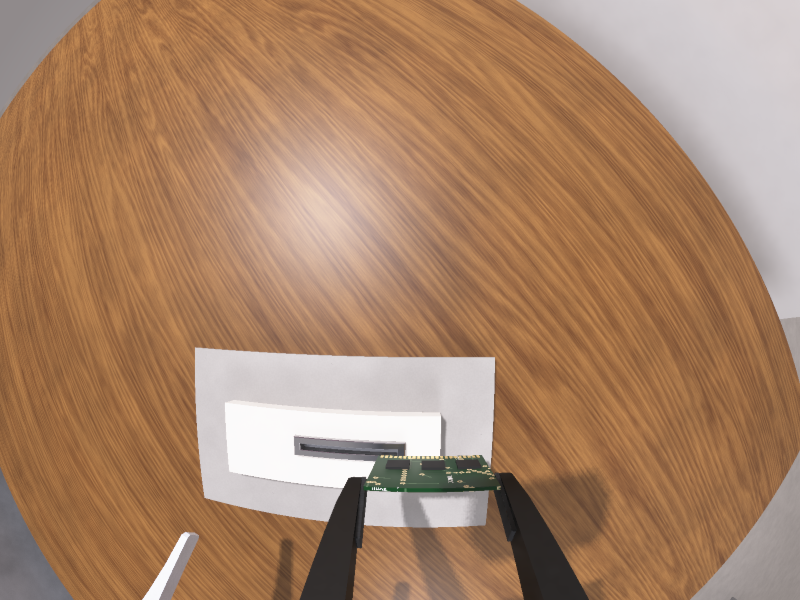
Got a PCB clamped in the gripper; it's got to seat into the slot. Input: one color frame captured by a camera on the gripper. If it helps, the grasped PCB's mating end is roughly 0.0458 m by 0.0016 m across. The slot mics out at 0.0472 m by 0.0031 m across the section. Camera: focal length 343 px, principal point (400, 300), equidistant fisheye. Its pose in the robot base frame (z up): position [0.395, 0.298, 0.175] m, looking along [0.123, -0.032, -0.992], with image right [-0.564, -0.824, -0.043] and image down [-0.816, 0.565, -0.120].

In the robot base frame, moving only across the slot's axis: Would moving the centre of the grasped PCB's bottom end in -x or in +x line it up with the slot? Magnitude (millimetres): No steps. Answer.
+x, 21.4 mm
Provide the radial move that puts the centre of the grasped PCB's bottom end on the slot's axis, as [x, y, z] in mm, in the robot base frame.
[21.4, 32.1, 0.0]
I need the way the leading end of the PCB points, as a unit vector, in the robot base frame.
[-0.06, 0.01, -1.00]
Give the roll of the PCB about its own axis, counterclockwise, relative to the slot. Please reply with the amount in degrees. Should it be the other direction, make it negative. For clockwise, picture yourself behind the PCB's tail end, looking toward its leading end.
1
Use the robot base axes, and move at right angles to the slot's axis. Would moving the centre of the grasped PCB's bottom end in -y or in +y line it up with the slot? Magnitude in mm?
+y, 32.1 mm
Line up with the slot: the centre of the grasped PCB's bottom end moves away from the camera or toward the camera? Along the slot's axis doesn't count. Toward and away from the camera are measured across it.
Away
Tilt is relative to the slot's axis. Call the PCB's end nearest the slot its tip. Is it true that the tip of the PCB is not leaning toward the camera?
Yes
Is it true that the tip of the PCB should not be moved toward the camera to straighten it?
No
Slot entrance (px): (347, 450)
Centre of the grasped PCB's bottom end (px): (430, 457)
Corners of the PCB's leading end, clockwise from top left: (379, 455), (480, 454), (480, 458), (379, 458)
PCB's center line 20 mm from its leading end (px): (431, 471)
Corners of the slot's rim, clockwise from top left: (300, 443), (397, 450), (397, 456), (300, 449)
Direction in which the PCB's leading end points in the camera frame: [0.07, 0.17, 0.98]
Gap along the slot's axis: 8.5 mm
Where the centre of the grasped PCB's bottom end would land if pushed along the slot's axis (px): (429, 451)
